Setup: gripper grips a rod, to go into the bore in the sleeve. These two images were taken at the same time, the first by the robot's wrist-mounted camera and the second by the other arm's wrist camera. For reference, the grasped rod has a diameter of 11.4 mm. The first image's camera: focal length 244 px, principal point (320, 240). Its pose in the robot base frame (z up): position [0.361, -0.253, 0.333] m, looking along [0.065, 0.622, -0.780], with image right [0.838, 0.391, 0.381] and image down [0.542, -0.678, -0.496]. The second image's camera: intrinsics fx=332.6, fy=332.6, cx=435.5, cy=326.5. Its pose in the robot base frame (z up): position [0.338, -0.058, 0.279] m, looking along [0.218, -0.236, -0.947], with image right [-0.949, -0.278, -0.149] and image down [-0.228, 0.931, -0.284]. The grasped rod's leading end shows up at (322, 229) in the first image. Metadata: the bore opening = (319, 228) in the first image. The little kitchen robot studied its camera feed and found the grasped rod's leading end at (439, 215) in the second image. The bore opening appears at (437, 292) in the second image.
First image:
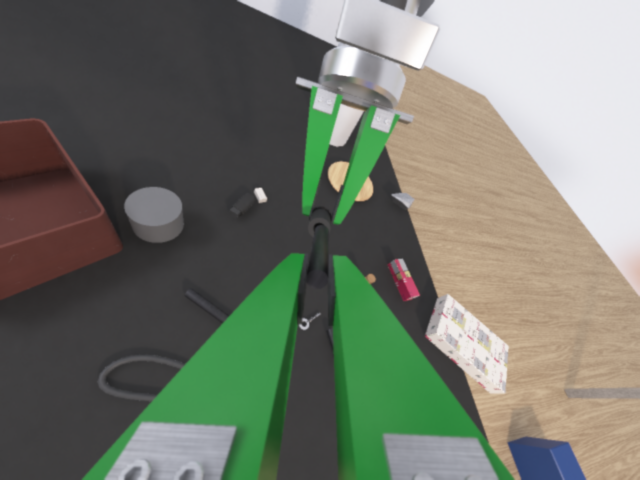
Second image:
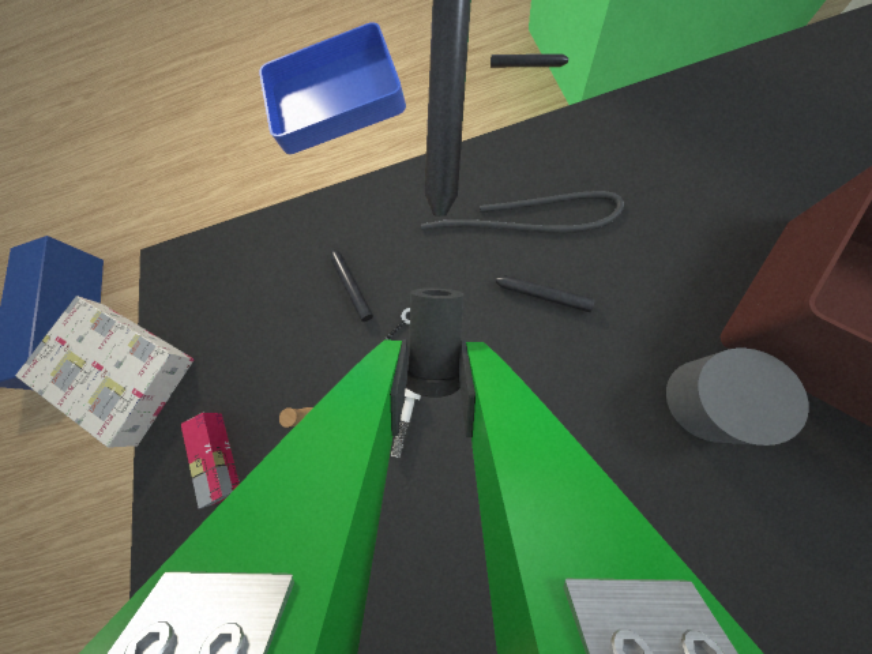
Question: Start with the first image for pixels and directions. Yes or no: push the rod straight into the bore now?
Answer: No. Shift the rod 2.5 mm left and 9.6 mm away from the camera. Then slide it straight in.
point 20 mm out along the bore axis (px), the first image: (318, 235)
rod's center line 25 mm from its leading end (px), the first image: (320, 240)
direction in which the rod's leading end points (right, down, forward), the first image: [0.04, -0.36, 0.93]
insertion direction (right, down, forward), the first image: [0.03, -0.36, 0.93]
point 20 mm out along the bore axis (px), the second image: (439, 241)
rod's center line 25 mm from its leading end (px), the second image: (444, 134)
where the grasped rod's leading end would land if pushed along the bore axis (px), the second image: (436, 297)
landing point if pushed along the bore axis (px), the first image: (322, 219)
